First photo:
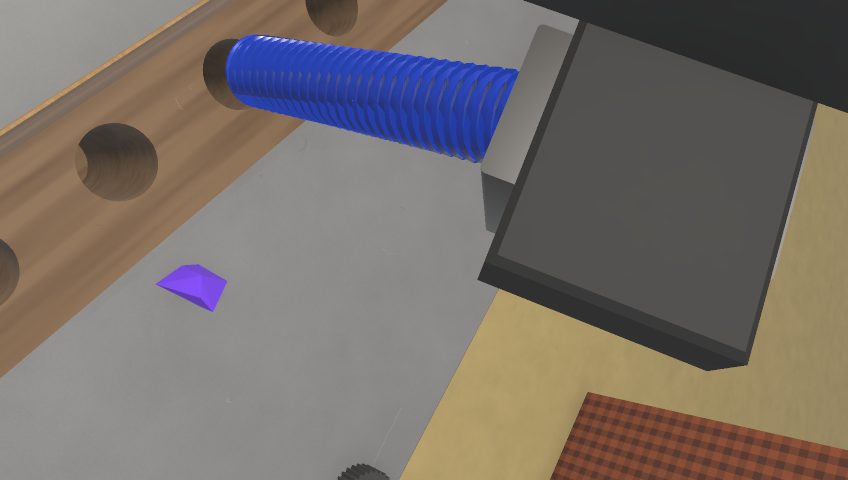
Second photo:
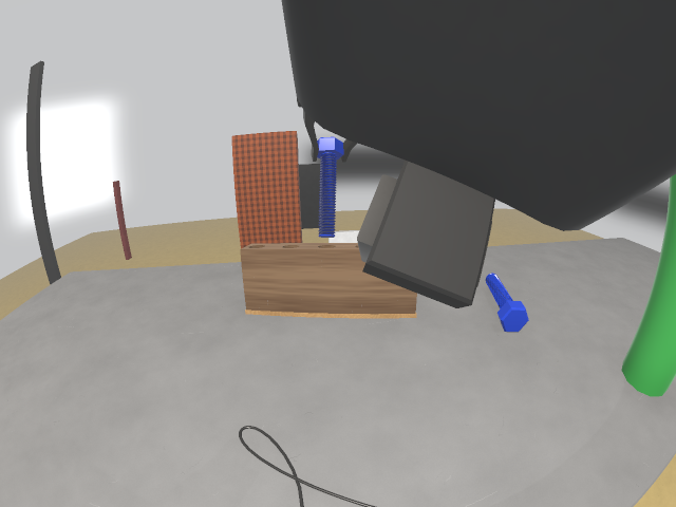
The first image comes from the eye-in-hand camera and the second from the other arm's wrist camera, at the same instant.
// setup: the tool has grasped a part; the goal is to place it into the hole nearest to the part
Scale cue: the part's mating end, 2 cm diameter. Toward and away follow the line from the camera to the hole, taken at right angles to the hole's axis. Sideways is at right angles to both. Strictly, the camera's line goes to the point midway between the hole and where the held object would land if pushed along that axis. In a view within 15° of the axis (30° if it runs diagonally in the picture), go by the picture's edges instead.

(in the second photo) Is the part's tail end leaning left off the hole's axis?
no

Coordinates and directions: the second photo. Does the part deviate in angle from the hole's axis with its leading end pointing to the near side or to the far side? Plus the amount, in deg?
near side, 15°

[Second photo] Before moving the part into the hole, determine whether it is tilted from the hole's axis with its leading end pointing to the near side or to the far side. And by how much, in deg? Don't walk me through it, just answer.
near side, 15°
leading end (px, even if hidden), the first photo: (254, 70)
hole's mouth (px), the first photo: (236, 74)
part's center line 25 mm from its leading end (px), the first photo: (313, 82)
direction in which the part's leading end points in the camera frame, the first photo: [-0.76, -0.28, 0.59]
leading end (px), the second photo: (326, 236)
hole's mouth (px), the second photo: (326, 246)
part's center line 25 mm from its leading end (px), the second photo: (327, 215)
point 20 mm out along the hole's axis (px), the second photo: (326, 229)
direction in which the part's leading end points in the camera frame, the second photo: [-0.02, 1.00, -0.05]
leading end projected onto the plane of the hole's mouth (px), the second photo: (326, 246)
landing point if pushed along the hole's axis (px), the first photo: (236, 74)

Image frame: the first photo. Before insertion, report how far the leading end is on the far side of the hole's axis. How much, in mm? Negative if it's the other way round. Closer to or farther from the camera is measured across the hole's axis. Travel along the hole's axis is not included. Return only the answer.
0.0

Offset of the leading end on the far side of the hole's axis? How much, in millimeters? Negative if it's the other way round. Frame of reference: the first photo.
0.0
